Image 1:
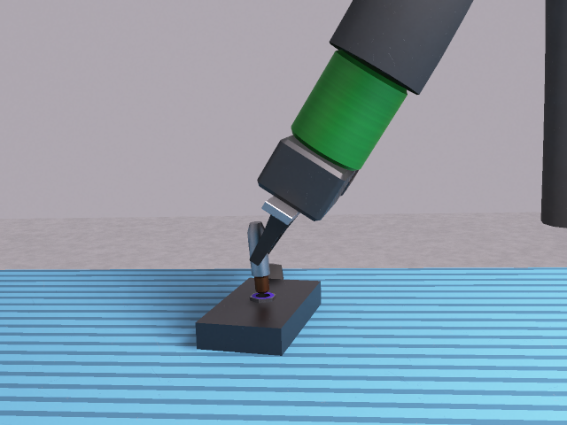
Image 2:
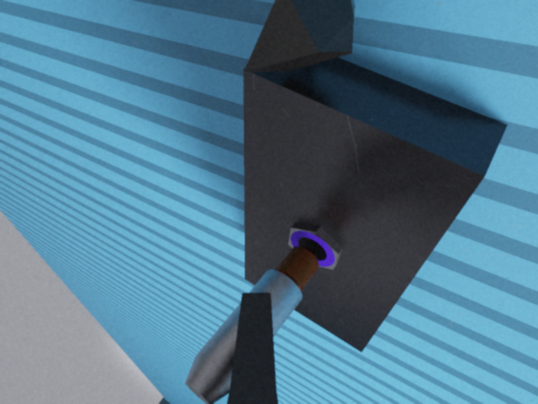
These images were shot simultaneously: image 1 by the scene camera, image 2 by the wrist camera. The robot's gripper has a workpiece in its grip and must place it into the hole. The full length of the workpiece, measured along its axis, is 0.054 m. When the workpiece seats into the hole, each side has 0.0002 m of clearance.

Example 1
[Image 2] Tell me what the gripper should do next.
Tilt the workpiece's rear end 3 degrees right, pivoting on its tip. Then push it straight in.
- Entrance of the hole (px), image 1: (262, 295)
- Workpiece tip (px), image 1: (262, 292)
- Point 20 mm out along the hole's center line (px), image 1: (261, 270)
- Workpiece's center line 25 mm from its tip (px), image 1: (259, 260)
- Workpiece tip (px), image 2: (308, 254)
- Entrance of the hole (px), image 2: (312, 249)
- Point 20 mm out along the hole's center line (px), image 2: (280, 294)
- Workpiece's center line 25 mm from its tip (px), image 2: (262, 311)
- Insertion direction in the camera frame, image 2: [0.55, -0.65, 0.52]
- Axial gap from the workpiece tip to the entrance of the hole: 2.7 mm
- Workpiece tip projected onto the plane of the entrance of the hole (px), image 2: (312, 249)
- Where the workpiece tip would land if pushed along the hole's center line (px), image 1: (262, 295)
